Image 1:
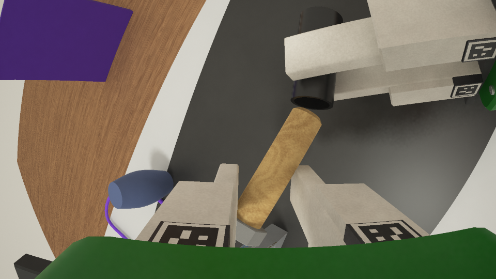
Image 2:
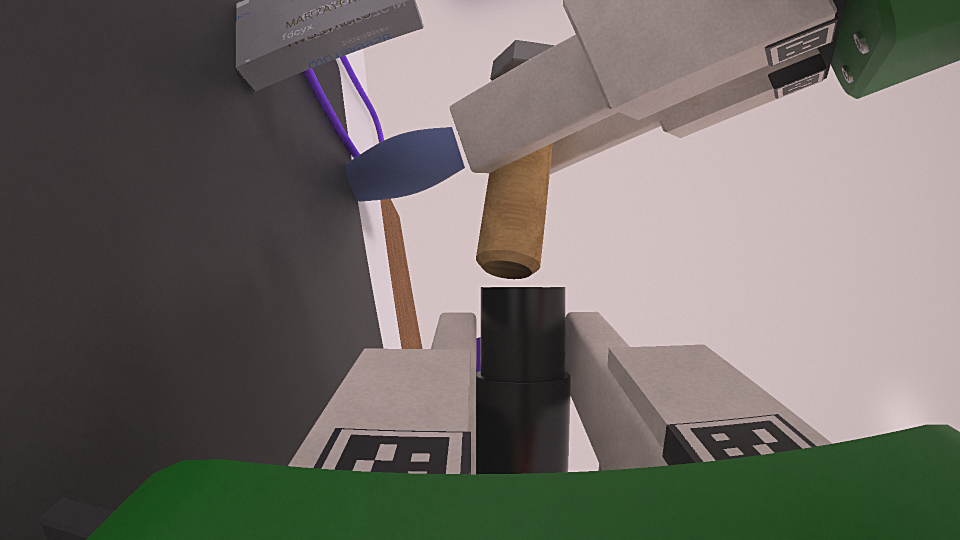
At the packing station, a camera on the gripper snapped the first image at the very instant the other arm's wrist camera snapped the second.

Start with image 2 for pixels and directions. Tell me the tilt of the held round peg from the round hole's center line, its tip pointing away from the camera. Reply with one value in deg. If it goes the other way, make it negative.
-20
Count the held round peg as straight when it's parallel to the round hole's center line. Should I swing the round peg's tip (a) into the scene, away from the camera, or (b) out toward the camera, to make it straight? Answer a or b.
a
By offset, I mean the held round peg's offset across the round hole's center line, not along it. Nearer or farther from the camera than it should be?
farther
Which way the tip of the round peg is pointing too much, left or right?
It points too much to the left.
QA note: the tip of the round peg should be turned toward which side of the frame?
Right
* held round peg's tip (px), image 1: [308, 113]
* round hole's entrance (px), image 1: [311, 103]
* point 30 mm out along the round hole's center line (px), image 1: [302, 162]
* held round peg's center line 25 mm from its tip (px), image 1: [284, 155]
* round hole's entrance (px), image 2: [523, 287]
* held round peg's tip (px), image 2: [507, 270]
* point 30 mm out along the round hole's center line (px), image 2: [522, 171]
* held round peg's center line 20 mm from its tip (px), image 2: [515, 202]
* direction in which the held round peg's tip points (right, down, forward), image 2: [-0.14, 0.93, -0.35]
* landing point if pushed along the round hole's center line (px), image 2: [507, 287]
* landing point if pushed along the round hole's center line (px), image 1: [310, 105]
